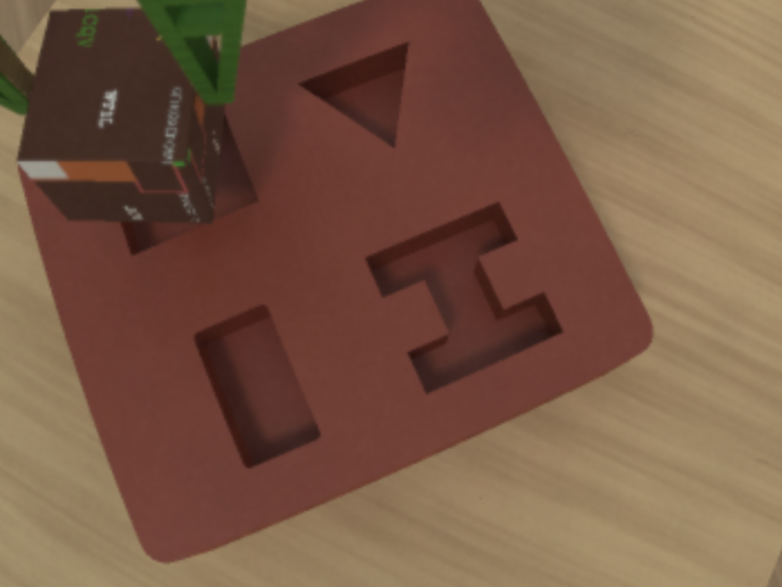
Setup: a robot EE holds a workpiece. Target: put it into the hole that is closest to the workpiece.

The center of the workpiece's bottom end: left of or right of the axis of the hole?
right

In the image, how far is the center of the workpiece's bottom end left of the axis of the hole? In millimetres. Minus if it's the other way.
-0.8

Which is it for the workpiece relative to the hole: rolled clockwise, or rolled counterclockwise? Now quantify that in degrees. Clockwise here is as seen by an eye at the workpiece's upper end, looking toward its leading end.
clockwise, 25°

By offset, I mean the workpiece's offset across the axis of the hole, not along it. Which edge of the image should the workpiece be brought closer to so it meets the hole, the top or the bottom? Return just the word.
top

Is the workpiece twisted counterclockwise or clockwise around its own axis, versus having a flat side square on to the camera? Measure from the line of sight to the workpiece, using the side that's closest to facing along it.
clockwise

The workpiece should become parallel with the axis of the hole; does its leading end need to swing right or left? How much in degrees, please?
right, 4°

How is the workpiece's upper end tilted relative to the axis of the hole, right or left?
right

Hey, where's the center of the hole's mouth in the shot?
(173, 169)

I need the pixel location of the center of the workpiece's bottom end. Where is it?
(148, 152)

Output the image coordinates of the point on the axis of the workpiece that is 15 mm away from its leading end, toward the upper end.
(131, 118)

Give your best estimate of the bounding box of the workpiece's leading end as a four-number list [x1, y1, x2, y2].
[68, 87, 227, 224]

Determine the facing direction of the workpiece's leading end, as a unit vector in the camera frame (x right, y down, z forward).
[-0.13, 0.27, 0.95]

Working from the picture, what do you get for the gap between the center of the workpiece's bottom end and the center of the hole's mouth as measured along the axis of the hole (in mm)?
20.6 mm

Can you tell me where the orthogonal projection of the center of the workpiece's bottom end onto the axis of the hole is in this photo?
(147, 130)

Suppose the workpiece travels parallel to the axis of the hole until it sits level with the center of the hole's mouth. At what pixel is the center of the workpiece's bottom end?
(174, 189)

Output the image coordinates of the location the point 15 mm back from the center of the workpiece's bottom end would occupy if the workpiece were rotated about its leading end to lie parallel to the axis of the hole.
(125, 119)
